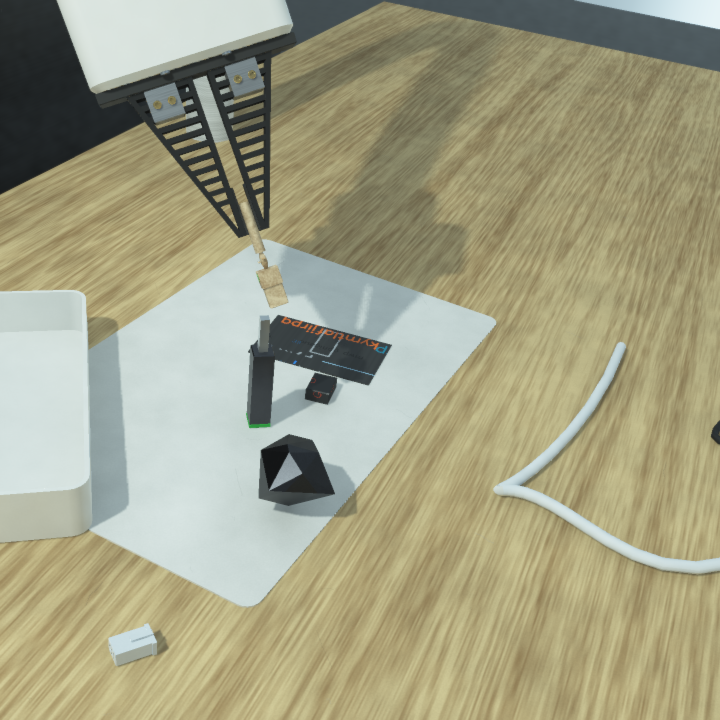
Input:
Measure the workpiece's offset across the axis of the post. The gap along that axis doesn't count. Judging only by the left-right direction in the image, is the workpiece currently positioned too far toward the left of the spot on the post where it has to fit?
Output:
No

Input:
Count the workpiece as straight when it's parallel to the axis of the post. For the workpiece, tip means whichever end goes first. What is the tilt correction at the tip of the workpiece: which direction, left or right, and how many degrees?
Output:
Left, 23°

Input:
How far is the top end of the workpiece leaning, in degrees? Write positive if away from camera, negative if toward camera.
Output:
+23°

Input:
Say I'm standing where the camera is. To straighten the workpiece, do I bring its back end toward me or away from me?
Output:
Toward
